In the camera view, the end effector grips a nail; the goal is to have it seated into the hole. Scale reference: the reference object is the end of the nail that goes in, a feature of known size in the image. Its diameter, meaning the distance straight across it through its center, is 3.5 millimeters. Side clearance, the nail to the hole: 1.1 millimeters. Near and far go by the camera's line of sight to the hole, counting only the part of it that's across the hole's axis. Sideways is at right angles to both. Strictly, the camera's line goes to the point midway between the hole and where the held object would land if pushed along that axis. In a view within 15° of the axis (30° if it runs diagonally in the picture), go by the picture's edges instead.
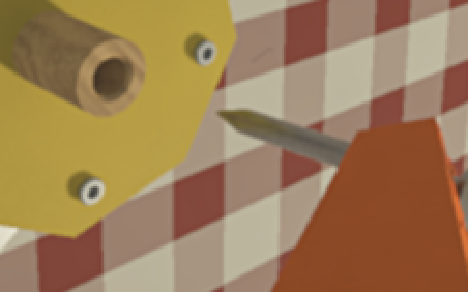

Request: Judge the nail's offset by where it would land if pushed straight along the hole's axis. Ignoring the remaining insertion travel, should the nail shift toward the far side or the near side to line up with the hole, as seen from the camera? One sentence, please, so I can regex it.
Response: It should shift toward the near side.
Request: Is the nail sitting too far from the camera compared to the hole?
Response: Yes
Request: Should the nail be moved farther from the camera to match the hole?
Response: No
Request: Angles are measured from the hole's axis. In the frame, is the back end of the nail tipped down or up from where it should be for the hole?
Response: up
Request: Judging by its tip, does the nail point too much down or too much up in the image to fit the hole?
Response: down
